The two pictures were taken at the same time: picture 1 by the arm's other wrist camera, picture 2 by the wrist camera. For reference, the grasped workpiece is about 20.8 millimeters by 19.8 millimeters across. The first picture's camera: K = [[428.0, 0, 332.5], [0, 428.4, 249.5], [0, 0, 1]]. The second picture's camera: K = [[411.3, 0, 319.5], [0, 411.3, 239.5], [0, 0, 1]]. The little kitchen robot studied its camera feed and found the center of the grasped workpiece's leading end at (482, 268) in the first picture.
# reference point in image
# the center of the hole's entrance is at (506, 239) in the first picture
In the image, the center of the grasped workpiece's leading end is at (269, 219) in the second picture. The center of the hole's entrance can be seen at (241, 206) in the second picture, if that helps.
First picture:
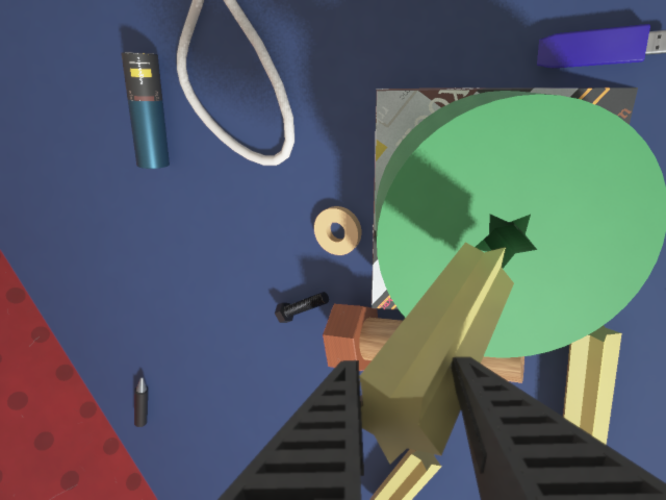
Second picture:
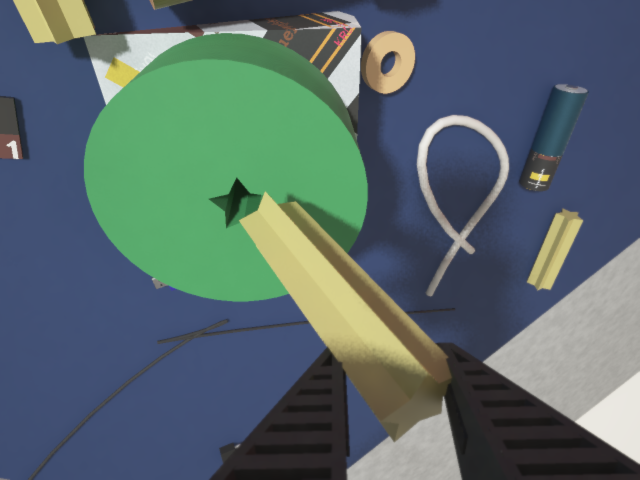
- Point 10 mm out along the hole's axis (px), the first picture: (514, 249)
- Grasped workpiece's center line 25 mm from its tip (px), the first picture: (463, 300)
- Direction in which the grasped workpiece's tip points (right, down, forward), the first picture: [0.51, -0.34, 0.79]
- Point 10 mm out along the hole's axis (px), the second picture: (238, 221)
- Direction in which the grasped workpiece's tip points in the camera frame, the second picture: [-0.48, -0.51, 0.71]
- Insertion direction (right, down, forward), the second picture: [-0.05, -0.60, 0.80]
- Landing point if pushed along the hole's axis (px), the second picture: (271, 194)
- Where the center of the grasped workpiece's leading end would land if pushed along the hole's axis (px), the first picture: (472, 250)

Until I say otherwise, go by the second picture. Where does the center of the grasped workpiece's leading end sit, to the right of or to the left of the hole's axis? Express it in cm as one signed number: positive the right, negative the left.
1.05

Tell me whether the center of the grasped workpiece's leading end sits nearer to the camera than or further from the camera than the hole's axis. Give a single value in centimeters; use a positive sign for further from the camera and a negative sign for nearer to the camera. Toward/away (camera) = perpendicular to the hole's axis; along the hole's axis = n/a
-0.73

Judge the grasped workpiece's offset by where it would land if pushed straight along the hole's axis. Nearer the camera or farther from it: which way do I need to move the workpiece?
Farther from it.

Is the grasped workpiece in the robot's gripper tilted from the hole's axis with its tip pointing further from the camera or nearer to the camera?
Further

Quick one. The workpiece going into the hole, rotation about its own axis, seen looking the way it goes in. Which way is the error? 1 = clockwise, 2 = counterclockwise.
2

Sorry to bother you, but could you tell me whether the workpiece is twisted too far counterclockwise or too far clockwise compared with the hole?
Counterclockwise

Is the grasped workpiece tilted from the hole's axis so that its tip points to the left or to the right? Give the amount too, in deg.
25° left

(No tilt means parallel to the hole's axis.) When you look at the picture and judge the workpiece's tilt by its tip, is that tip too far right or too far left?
The tip is too far left.
